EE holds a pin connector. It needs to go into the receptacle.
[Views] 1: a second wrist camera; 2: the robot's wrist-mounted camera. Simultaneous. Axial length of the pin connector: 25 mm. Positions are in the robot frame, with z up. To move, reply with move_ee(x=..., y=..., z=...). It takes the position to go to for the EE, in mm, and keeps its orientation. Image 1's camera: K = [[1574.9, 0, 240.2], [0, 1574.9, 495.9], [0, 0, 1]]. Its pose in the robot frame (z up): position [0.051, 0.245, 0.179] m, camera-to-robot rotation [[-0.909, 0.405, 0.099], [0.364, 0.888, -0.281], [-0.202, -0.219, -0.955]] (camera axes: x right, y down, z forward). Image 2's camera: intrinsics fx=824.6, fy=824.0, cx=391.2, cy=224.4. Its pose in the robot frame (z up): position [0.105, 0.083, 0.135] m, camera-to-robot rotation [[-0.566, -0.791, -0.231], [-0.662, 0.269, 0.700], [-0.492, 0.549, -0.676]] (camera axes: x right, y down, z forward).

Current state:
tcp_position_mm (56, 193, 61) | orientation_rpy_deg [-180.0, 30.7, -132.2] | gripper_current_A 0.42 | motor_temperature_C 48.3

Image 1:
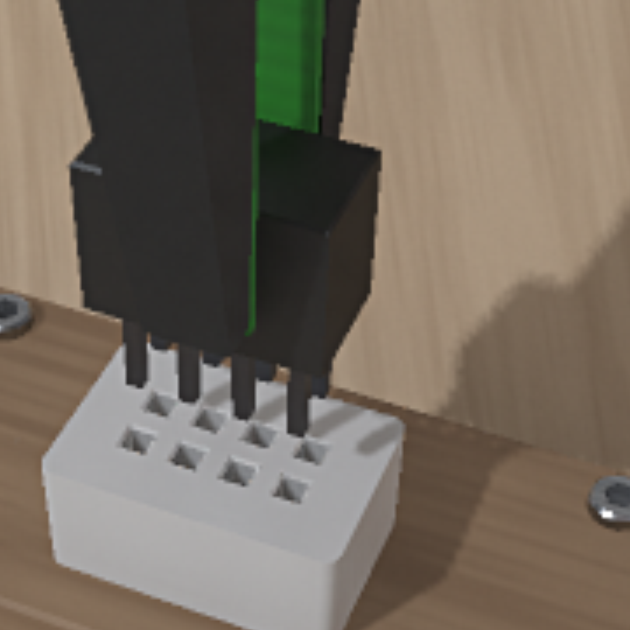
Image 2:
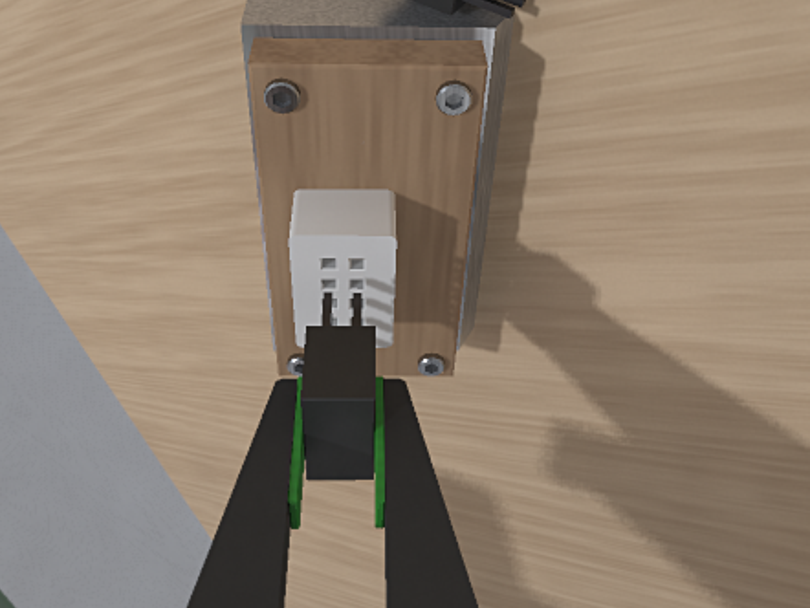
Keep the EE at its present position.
move_ee(x=56, y=193, z=61)
